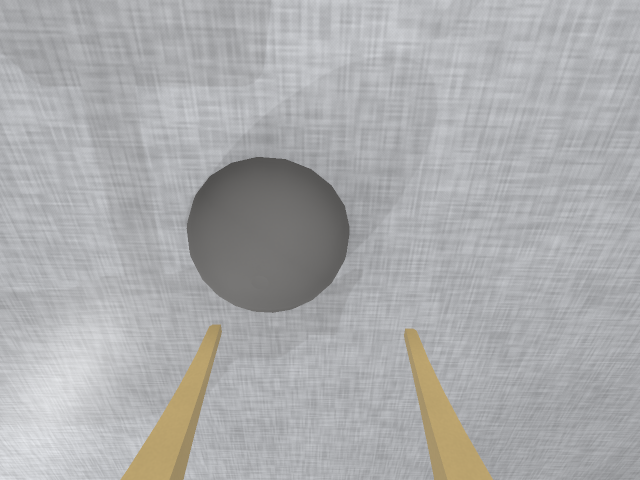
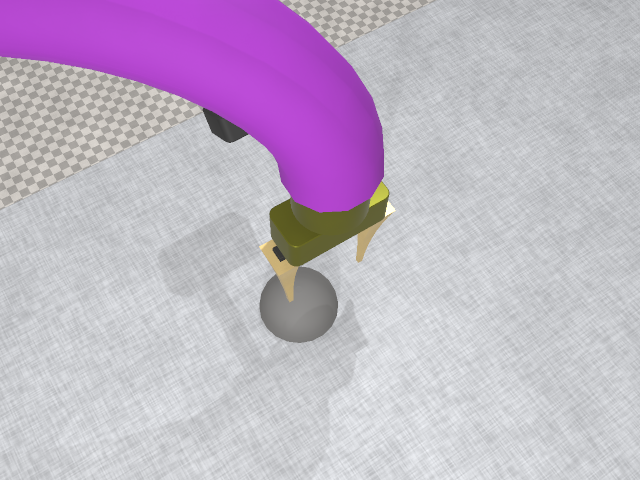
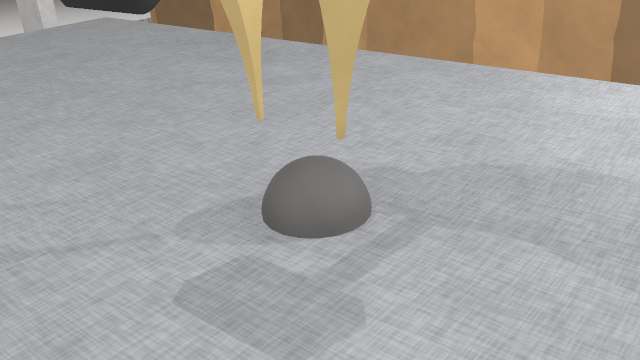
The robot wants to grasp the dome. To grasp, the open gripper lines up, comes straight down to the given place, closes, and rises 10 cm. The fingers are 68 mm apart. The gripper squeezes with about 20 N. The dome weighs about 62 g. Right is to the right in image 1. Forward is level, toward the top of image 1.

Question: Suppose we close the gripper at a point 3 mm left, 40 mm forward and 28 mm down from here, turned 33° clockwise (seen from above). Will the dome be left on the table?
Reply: Yes.
